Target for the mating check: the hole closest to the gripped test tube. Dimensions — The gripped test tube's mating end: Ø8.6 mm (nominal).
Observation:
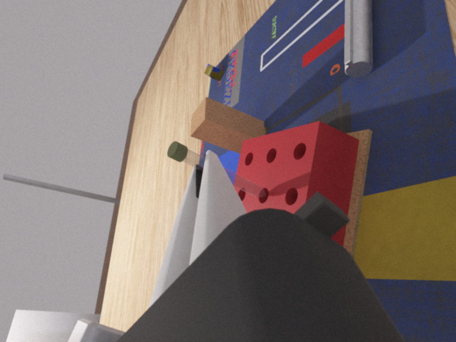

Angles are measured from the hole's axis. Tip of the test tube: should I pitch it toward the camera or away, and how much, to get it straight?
Toward, 10°
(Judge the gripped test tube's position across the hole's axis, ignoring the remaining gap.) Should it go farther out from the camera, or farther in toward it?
Farther out from the camera, 2.3 mm.
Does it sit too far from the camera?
No.
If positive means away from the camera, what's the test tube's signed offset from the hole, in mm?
-2.3 mm
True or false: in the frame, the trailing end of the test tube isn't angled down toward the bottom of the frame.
True
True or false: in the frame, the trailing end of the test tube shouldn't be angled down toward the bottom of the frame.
False
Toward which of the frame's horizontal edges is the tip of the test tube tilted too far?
Toward the bottom edge
